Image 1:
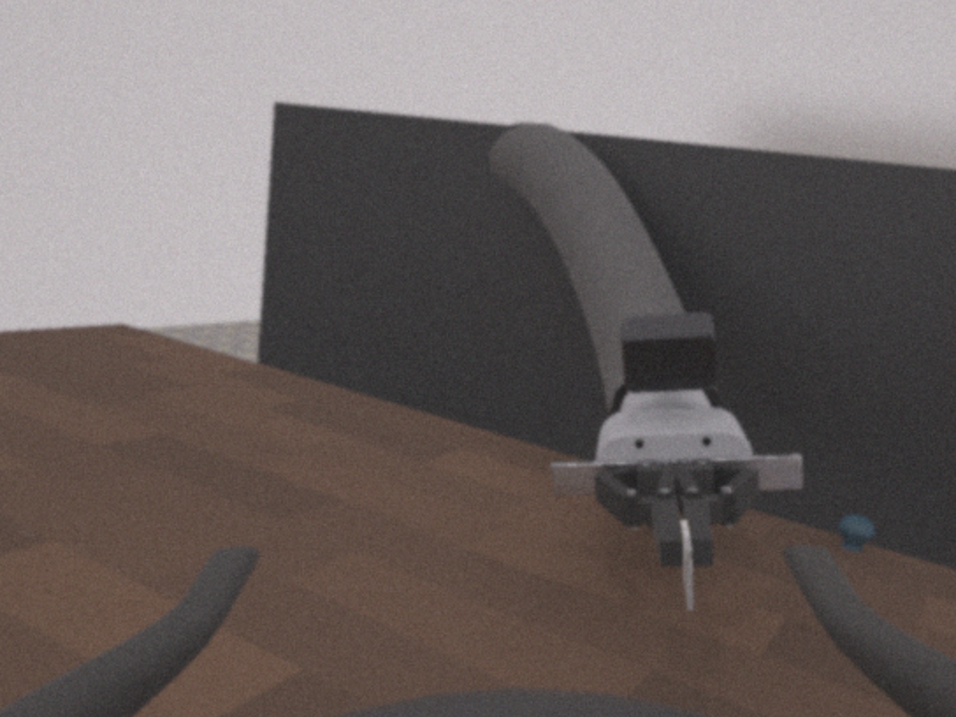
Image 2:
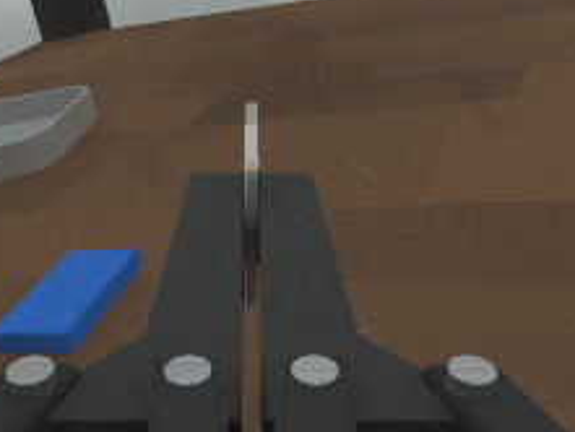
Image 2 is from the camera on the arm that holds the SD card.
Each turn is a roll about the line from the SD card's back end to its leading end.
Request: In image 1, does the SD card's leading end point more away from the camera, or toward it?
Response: toward
